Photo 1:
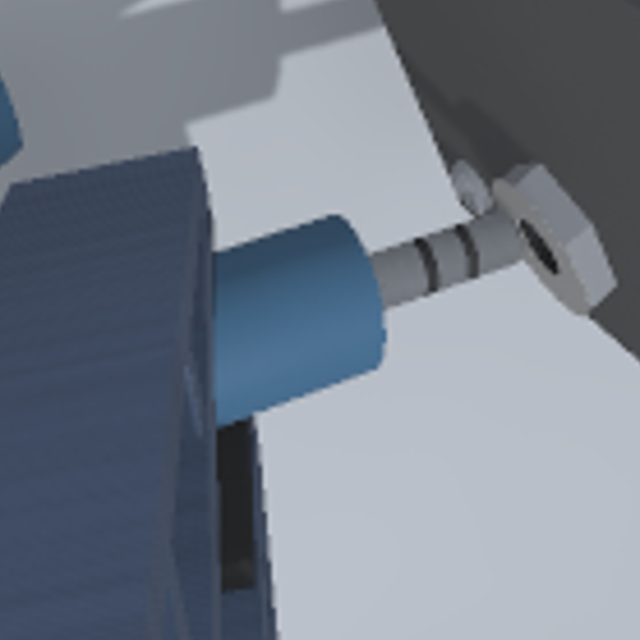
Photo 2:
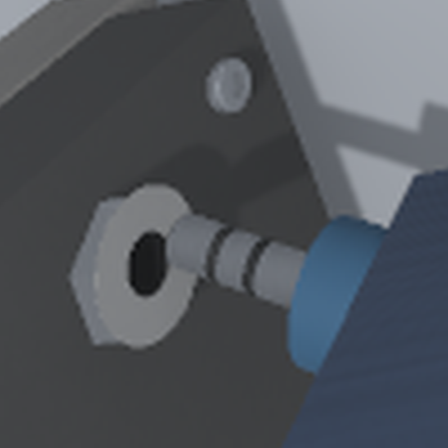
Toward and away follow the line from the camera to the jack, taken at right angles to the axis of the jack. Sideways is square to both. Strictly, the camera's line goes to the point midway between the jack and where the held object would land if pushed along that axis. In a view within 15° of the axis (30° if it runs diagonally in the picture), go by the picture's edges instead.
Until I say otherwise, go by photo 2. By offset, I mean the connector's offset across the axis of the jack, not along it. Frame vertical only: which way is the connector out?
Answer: Toward the top
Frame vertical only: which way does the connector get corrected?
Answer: Toward the bottom
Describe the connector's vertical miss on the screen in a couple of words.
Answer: Too far up
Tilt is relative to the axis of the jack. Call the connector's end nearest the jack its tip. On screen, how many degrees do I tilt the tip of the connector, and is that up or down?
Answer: 17°, down
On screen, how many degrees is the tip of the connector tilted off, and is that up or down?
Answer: 17°, up
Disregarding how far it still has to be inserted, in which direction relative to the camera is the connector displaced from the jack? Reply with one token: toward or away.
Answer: away
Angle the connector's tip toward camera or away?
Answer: away
